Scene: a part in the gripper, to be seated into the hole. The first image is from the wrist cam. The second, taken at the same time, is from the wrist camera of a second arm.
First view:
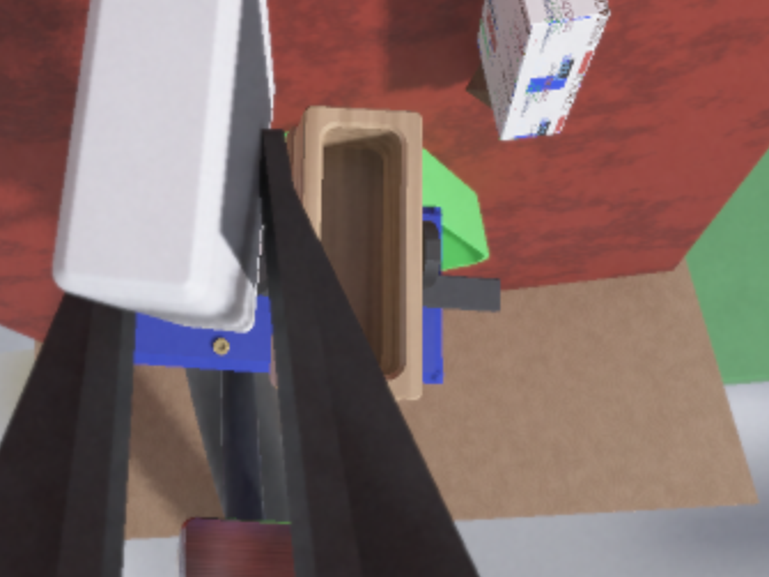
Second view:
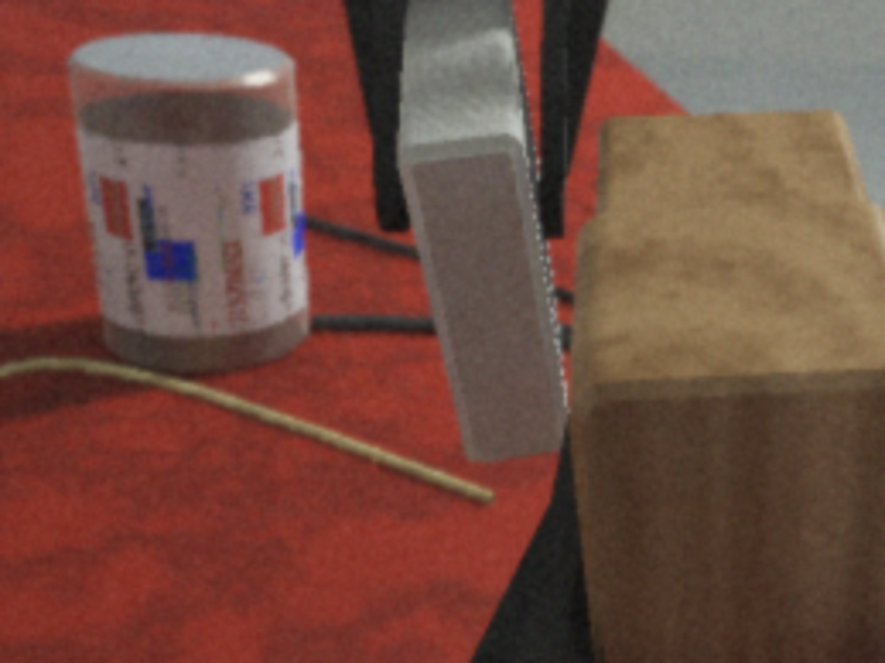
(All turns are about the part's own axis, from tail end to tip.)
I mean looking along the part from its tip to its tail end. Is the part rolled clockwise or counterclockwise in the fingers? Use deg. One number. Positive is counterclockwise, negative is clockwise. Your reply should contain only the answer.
7
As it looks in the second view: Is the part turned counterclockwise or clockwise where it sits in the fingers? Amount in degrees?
7° counterclockwise
